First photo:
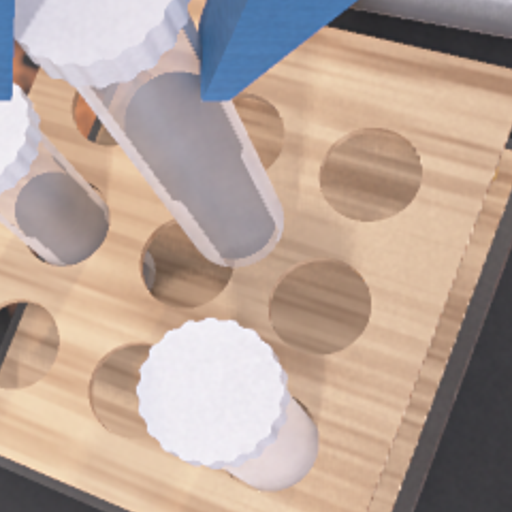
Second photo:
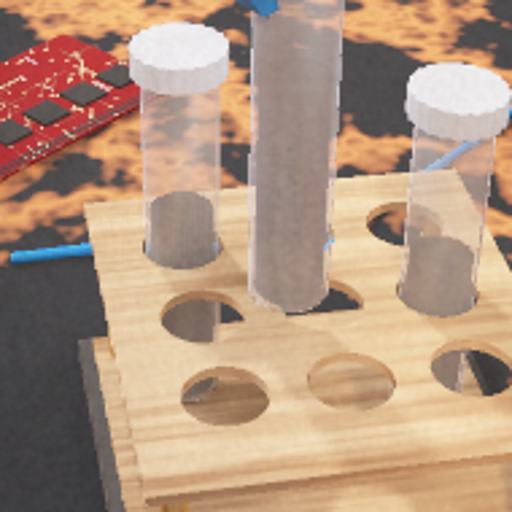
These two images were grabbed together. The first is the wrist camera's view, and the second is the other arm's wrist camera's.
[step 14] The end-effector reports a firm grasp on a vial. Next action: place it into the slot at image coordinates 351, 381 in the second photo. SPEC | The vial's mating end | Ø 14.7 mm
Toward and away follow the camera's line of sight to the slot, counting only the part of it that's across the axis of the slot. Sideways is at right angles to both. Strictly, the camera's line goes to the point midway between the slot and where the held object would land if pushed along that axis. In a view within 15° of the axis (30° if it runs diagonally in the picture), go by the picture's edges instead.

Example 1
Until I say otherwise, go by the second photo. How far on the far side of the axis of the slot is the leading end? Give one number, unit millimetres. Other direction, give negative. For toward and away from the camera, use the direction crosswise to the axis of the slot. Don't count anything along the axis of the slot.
13.5
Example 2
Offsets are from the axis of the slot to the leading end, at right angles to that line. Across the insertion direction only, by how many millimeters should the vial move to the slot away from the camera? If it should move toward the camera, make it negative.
-13.5 mm
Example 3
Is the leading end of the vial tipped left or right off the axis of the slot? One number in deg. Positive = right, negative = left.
0
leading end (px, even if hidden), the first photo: (237, 224)
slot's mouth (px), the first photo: (236, 137)
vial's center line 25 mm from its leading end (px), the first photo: (205, 171)
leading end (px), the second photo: (288, 290)
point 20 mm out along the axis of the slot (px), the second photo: (358, 292)
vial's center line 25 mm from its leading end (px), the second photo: (292, 175)
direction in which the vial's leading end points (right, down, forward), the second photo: [0.03, 0.69, 0.72]
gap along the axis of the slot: 9.1 mm
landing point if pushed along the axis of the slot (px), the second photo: (286, 329)
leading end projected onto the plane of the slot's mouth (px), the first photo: (247, 240)
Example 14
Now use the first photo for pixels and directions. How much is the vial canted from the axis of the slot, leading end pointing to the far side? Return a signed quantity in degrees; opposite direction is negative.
0
